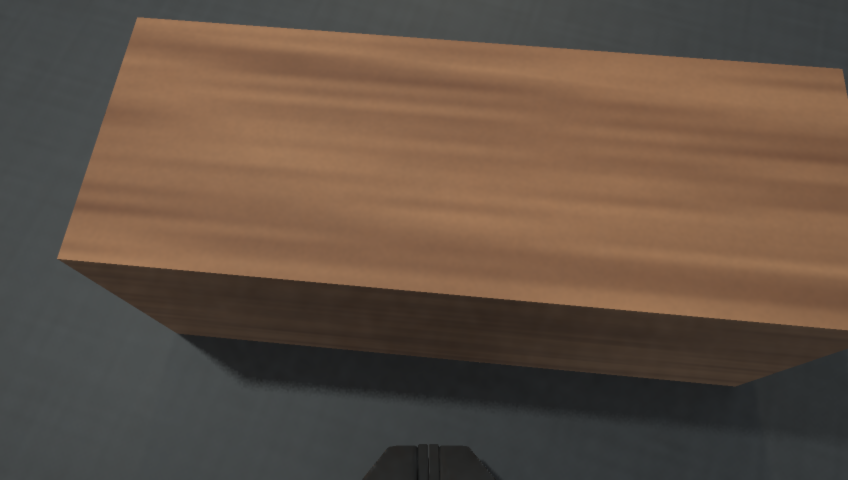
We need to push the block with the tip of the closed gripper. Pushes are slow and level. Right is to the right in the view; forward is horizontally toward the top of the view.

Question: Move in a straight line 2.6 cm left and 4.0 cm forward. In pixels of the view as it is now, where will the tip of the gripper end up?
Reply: [291, 238]

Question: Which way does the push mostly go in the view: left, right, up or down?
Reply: up

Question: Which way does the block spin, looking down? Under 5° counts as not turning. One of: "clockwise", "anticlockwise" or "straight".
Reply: clockwise
